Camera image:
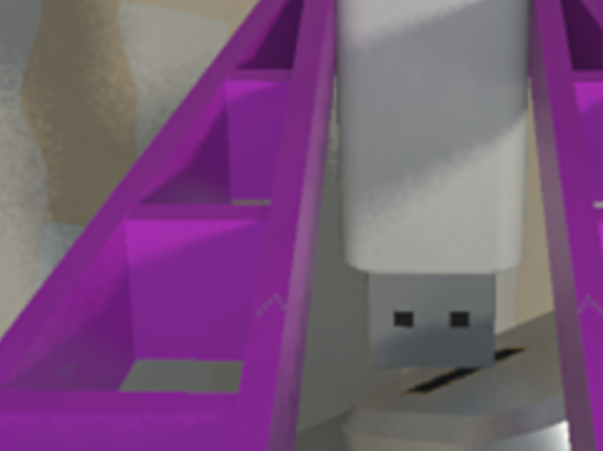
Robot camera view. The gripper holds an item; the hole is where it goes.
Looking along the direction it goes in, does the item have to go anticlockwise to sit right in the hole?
Yes

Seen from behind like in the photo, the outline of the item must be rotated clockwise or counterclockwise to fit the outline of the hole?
counterclockwise

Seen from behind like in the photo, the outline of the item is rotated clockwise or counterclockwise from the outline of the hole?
clockwise

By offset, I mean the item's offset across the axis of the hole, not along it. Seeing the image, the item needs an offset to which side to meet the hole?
The right

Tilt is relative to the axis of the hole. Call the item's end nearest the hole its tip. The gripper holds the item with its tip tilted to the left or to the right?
The tip is tilted to the left.

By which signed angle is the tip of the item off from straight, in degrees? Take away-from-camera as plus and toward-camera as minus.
+27.0°

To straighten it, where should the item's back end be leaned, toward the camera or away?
It should be leaned away from the camera.

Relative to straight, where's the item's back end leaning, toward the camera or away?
It's leaning toward the camera.
